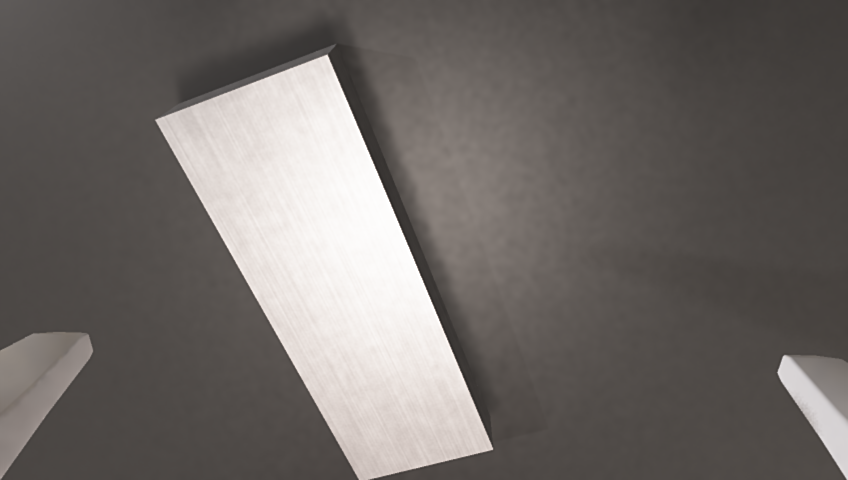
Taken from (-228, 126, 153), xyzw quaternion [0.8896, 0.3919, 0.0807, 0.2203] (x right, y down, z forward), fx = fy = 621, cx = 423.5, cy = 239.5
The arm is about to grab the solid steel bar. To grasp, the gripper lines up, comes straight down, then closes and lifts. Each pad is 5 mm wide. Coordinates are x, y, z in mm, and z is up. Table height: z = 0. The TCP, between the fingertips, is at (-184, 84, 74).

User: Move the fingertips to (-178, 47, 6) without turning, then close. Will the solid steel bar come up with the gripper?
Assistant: Yes.

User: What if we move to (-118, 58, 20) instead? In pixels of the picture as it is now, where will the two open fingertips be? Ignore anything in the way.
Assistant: (334, 420) and (719, 433)

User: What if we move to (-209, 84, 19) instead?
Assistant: (119, 129) and (606, 142)

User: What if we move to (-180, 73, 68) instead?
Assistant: (87, 372) and (713, 393)
